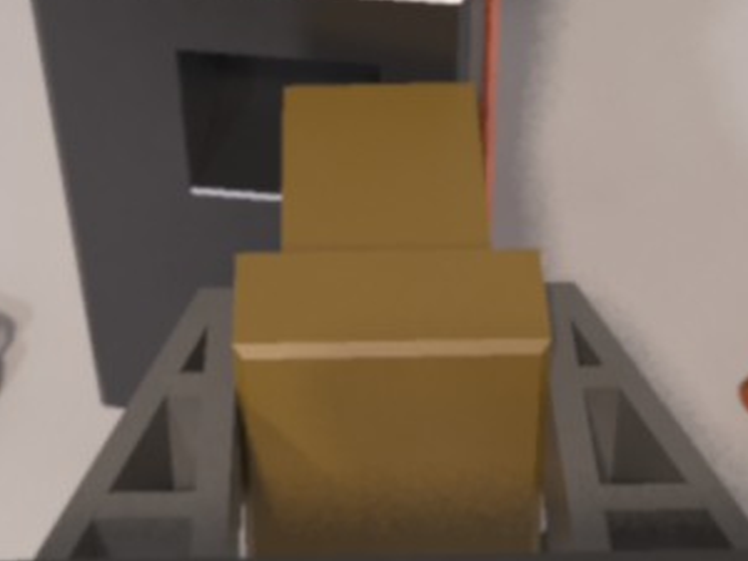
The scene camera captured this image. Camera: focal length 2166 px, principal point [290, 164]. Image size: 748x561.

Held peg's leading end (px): [379, 160]
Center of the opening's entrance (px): [282, 131]
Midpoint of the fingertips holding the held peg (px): [387, 324]
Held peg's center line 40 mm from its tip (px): [389, 400]
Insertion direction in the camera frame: [0.16, -0.72, 0.68]
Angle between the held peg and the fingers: 0°
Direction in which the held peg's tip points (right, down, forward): [0.01, -0.61, 0.79]
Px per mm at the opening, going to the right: 8.4
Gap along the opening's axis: 4.8 mm
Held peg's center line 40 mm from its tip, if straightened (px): [330, 437]
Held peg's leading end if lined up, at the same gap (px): [276, 160]
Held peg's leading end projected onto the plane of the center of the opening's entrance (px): [384, 130]
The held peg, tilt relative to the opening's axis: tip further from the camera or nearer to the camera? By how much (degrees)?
Further, 10°
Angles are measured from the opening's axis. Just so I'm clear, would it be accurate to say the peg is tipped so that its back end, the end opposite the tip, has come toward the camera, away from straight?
Yes
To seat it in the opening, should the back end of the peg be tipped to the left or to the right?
left
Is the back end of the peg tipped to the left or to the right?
right
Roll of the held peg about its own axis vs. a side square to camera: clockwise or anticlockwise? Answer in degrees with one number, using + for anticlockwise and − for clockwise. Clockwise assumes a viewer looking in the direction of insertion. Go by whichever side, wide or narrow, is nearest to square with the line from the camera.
-2
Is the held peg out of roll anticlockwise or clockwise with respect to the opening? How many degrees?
0°
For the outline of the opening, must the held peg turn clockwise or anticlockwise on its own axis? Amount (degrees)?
0°
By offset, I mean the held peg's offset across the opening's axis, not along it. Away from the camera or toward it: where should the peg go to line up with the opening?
Away from it
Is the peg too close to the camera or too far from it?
Too close
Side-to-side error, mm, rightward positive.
11.8 mm
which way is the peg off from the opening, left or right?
right
